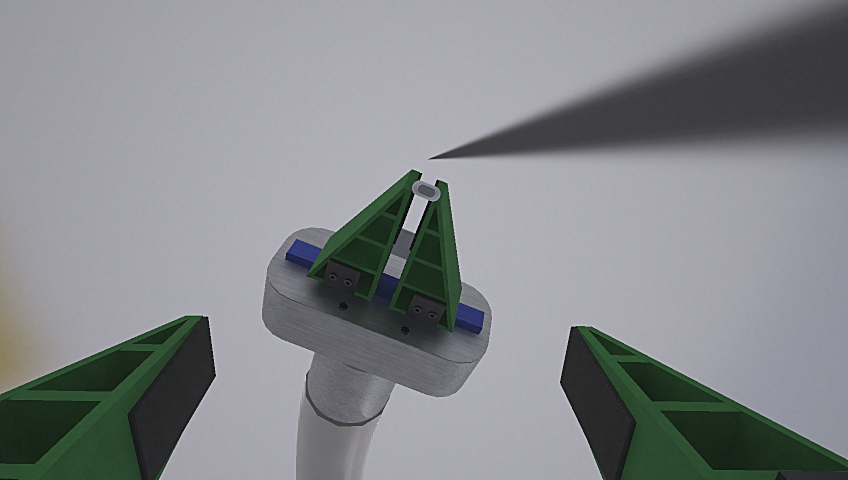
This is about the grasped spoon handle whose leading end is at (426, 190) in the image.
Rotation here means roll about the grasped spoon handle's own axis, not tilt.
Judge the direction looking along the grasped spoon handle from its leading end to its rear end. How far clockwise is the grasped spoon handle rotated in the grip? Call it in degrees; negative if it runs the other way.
1
